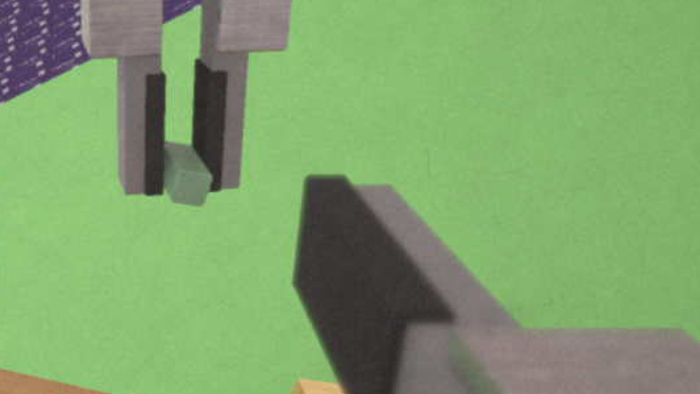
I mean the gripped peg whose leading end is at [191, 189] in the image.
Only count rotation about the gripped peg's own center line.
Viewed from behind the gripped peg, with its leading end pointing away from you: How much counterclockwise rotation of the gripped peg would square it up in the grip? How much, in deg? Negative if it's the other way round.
-13
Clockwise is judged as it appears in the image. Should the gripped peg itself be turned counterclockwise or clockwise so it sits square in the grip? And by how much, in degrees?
13° counterclockwise
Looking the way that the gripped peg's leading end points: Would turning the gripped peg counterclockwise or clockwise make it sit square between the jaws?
clockwise
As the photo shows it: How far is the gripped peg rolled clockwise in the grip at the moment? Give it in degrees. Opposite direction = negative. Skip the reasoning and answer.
13
